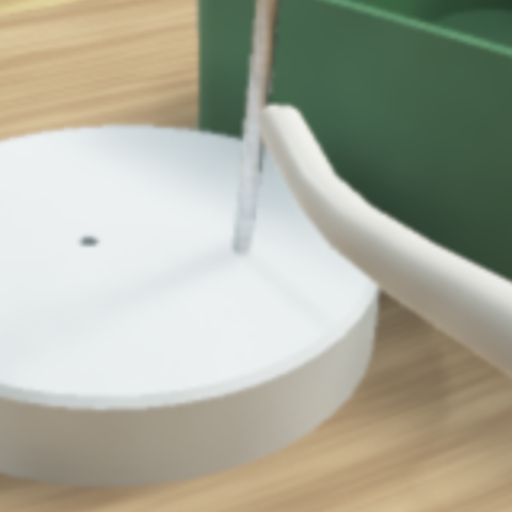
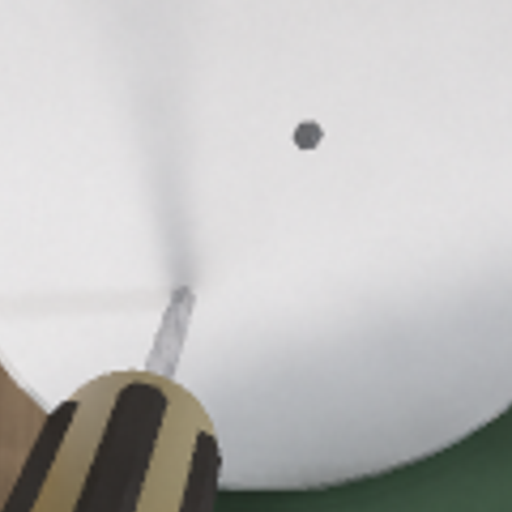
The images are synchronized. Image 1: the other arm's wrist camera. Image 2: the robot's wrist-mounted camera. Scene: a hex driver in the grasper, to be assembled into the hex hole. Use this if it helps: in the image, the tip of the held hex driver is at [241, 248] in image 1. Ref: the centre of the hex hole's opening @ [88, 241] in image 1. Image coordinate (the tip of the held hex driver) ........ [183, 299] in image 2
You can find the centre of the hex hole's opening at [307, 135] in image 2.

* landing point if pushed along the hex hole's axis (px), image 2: [182, 298]
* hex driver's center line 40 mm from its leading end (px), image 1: [263, 56]
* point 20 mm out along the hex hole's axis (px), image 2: [343, 173]
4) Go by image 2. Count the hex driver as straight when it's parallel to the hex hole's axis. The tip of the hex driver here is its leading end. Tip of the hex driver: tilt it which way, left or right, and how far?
13° to the left
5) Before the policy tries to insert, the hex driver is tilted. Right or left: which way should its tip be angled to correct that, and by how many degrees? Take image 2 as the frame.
Left, 13 degrees
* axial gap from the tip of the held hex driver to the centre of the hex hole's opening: 0 mm
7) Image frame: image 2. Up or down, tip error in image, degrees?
Down 3°
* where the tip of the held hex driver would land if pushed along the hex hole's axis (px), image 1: [241, 251]
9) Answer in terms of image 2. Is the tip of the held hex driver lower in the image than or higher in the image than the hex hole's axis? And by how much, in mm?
lower, 22 mm
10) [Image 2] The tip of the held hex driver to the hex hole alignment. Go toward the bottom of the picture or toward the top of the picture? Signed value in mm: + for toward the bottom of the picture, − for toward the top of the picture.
-22
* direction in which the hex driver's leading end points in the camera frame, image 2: [0.26, -0.29, 0.92]
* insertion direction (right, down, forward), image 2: [0.03, -0.35, 0.94]
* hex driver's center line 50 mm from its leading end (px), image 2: [145, 411]
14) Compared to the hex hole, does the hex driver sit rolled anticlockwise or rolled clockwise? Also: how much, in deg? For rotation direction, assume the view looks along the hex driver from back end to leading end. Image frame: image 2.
Unclear from this view: somewhere between 23 degrees clockwise and 14 degrees anticlockwise. I'd look again from closer, or from another side.
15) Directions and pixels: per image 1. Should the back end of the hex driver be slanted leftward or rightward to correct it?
It should be slanted leftward.
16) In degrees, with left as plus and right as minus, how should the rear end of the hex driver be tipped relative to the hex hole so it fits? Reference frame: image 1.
+3°
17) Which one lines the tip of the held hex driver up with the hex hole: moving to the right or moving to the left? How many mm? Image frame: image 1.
left, 26 mm
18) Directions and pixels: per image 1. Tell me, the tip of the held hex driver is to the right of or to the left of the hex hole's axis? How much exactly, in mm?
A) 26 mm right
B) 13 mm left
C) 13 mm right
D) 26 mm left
A
